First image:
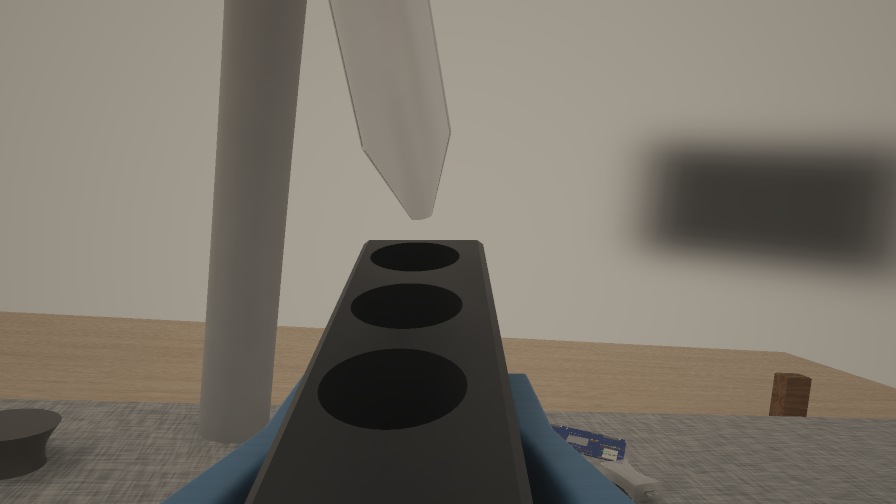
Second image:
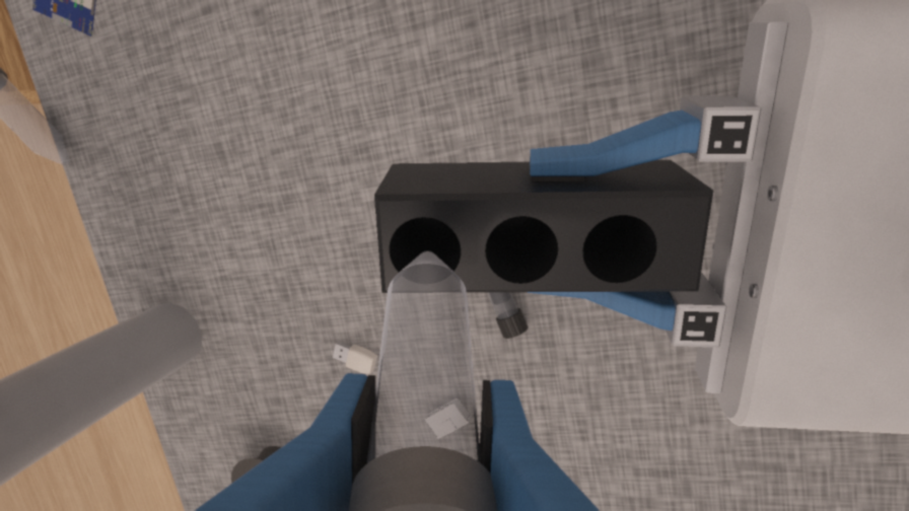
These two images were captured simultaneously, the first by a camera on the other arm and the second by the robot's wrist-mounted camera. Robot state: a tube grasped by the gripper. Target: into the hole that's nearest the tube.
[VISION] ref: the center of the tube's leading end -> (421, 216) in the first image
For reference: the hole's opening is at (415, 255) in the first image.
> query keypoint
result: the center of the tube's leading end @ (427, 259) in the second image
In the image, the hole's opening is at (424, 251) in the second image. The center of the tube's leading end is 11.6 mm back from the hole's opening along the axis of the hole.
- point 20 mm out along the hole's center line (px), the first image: (413, 182)
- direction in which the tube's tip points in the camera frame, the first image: [0.16, 0.91, 0.37]
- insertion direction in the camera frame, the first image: [0.00, 0.95, 0.32]
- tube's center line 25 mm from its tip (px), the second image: (426, 307)
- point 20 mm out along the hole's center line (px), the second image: (419, 276)
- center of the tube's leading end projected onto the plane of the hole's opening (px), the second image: (430, 245)
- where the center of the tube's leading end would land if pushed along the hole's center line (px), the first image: (422, 258)

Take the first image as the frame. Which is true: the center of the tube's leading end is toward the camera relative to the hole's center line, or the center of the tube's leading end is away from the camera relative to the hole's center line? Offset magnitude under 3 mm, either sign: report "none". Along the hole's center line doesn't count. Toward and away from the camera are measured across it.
none

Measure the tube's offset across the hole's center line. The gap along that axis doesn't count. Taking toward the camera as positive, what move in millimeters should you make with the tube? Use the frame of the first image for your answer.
-2.0 mm

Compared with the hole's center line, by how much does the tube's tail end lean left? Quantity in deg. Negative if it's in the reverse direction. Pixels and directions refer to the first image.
10

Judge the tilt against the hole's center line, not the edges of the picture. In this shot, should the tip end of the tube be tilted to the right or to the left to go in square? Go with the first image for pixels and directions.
It should be tilted to the left.

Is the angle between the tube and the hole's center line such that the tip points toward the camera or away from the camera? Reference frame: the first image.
away

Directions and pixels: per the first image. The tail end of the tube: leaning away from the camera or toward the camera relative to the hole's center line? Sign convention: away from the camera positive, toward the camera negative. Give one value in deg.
-3

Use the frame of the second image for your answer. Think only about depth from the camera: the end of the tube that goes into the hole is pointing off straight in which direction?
Toward the camera
